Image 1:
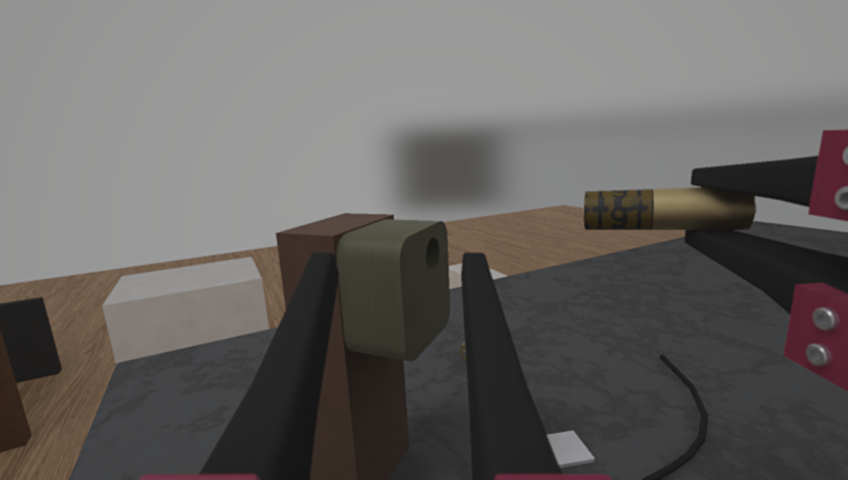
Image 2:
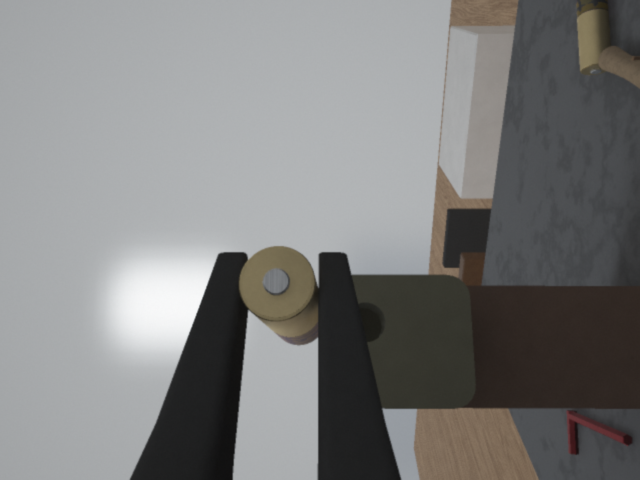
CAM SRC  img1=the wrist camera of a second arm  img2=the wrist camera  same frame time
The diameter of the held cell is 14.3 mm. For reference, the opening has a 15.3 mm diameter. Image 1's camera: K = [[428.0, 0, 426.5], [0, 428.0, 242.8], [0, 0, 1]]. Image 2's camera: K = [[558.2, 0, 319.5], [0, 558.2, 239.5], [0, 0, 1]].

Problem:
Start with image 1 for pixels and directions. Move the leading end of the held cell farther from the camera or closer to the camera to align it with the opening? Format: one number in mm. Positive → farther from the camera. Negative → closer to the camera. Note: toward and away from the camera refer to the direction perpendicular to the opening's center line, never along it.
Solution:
10.9
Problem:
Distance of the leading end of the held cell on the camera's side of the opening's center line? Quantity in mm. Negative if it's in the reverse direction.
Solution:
10.9
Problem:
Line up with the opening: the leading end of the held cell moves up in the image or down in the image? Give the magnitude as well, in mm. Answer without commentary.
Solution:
20.4 mm down
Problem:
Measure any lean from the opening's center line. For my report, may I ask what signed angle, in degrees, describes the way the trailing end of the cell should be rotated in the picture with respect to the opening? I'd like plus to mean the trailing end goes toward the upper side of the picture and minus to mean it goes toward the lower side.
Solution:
-2.2°
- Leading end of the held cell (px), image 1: [584, 210]
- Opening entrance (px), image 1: [433, 254]
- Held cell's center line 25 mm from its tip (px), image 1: [661, 209]
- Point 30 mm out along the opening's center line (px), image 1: [497, 258]
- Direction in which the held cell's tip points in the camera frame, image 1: [-0.92, -0.01, 0.40]
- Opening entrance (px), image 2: [365, 322]
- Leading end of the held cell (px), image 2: [299, 318]
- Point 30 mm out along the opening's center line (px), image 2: [371, 312]
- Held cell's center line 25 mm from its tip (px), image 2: [290, 304]
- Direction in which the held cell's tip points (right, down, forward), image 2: [0.05, 0.27, 0.96]
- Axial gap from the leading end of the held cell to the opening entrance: 64.8 mm
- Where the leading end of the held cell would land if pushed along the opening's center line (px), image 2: [307, 338]
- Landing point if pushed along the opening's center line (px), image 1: [425, 207]
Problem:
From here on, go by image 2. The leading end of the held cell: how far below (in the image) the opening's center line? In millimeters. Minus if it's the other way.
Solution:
6.0
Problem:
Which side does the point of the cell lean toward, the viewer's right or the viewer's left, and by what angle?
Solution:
The viewer's right, 2.0°
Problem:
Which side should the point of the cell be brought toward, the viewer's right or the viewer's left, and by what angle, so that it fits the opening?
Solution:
The viewer's left, 2.0°
